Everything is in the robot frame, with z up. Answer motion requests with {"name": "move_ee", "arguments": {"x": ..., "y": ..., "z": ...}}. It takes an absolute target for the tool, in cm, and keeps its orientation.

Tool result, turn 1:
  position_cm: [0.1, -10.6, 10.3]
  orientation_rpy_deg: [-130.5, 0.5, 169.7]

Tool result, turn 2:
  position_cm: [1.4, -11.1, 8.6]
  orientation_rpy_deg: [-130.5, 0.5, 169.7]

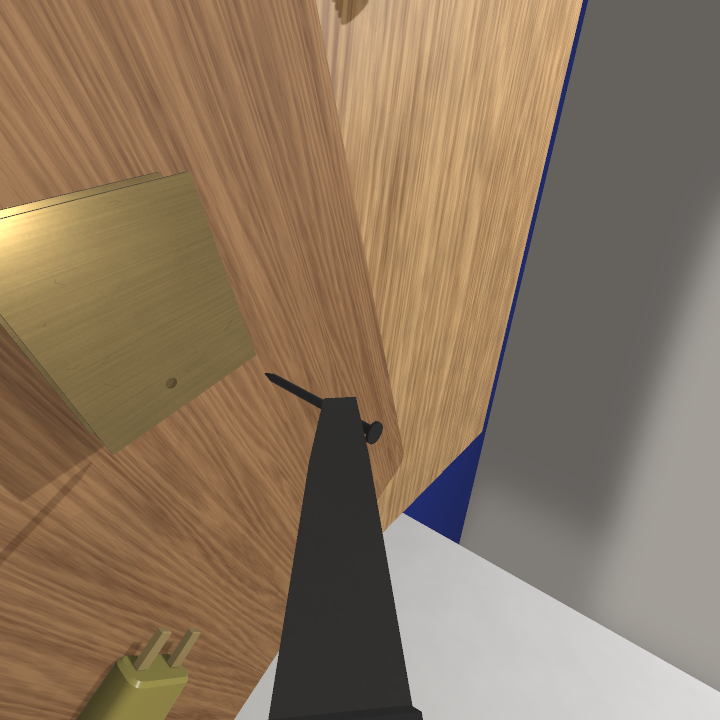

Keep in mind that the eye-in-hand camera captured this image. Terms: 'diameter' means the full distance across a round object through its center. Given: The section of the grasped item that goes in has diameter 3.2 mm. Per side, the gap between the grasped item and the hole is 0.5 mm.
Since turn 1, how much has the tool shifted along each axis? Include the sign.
[1.3, -0.5, -1.7]
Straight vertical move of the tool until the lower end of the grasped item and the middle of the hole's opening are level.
{"name": "move_ee", "arguments": {"x": 1.4, "y": -11.1, "z": 6.2}}
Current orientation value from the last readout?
[-130.5, 0.5, 169.7]
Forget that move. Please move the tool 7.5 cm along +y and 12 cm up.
{"name": "move_ee", "arguments": {"x": 1.4, "y": -3.6, "z": 20.6}}
